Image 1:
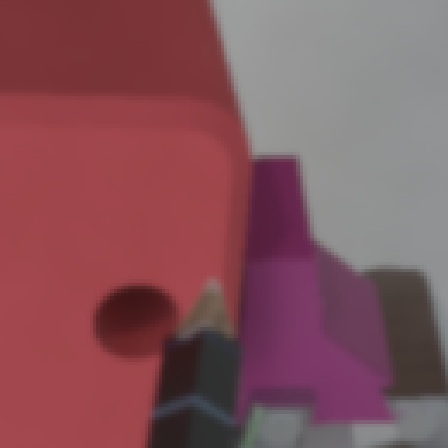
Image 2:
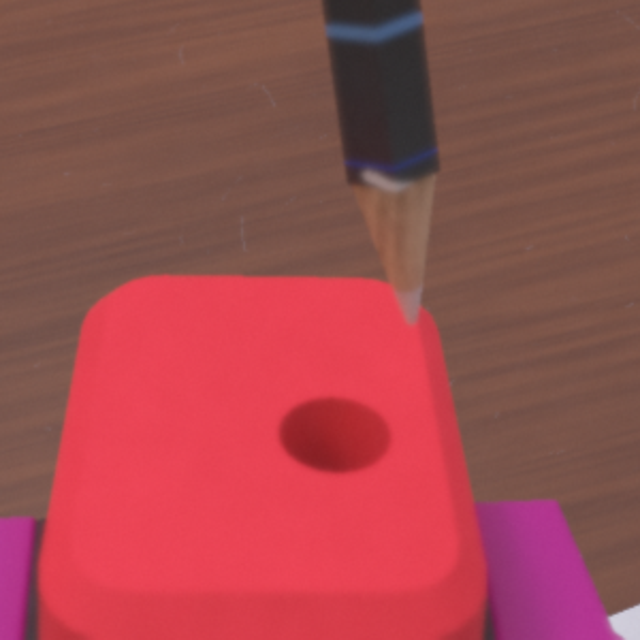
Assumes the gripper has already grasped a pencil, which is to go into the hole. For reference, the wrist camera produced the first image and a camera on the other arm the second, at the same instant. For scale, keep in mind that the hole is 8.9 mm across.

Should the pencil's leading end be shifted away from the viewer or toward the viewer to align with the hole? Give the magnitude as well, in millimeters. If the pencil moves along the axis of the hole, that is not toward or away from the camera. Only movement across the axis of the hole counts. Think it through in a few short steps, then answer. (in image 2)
Image 2: leading end at (411,321), hole at (334,433)
Image 1: leading end at (213,282), hole at (136,322)
Let g be the gap along the axis, d the offset away from image 2's camera, and s the offset to the right in image 2
s ≈ 5.6 mm
In image 2 it looks 9.1 mm out along the axis: 0.78 g + 0.62 d - 0.02 s = 9.1
In image 1 it looks -2.7 mm out along the axis: 0.52 g - 0.81 d + 0.27 s = -2.7
Solving: g = 5.1 mm, d = 8.5 mm
Answer: Toward, 8.5 mm

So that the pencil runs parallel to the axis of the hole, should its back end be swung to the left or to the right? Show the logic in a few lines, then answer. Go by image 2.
Leading end at (411,321)
20 mm back along its center line: (383,105)
If it were straight, that would be at (428,103)
The difference has a component of 44.6 px to the left
At about 12.75 px/mm, that's 44.6 / 12.75 = 3.5 mm
Its back end leans asin(3.5 / 20) = 10° that way, so its leading end points to the right
Answer: Right

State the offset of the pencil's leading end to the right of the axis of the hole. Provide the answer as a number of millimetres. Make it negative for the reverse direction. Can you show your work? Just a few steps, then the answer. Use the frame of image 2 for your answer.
Leading end at (411,321), hole at (334,433)
Gap along the axis ≈ 5.1 mm
Pushed straight in, it lands at (407,373)
Its miss has a component of 68.5 px to the right
Scale that way ≈ 12.34 px/mm
Offset = 68.5 / 12.34 = 5.6 mm
Answer: 5.6

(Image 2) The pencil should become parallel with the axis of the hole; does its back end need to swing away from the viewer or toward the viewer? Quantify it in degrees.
Away, 1°
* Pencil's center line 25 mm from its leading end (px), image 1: (193,421)
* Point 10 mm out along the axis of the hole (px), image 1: (144,375)
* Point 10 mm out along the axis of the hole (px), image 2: (341,324)
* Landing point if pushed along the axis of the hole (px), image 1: (207,257)

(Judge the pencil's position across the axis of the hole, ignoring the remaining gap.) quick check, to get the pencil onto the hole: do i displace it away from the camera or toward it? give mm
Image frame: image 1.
away from the camera, 5.9 mm

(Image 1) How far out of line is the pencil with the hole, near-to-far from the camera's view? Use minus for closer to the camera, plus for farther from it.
-5.9 mm
